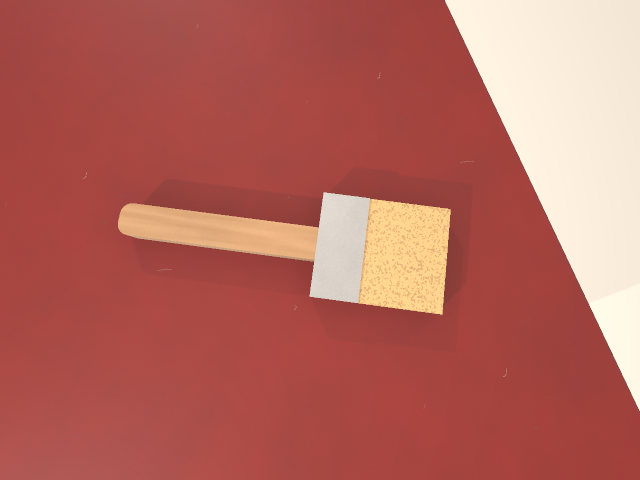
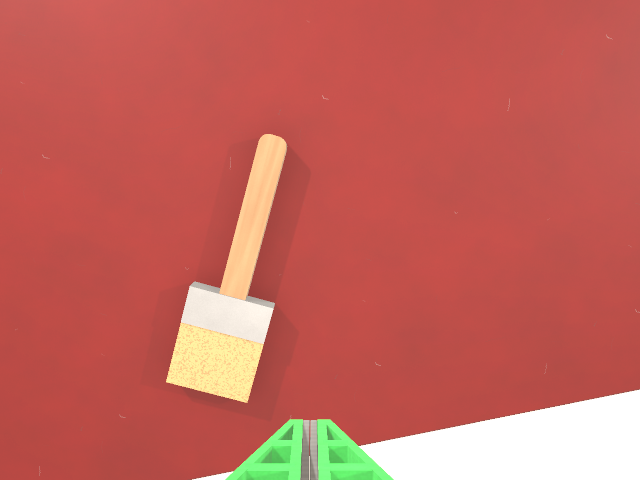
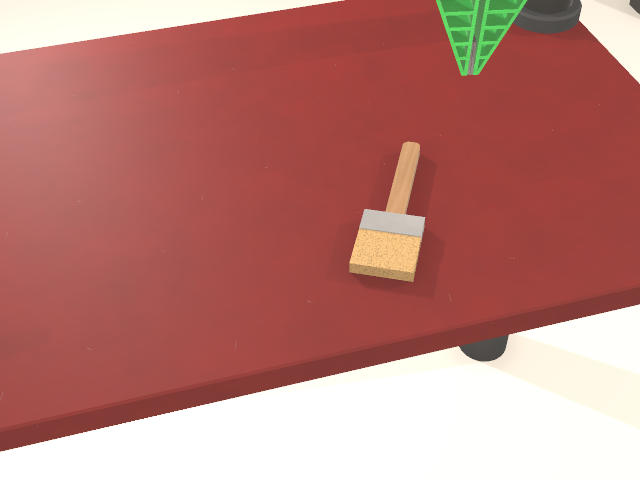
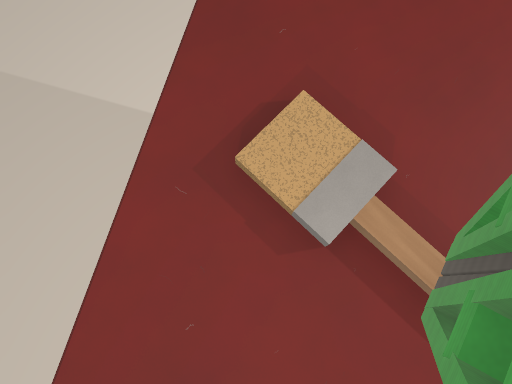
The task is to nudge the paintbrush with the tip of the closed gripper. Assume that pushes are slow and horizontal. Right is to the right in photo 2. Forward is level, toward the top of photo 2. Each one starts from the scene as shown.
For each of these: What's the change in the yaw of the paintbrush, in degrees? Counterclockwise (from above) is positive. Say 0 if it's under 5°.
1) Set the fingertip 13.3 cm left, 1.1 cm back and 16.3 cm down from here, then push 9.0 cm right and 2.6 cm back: 30
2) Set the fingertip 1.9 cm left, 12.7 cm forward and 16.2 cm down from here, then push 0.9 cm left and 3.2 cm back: 0
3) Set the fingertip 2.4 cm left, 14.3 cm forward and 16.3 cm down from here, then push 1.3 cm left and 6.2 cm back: 0
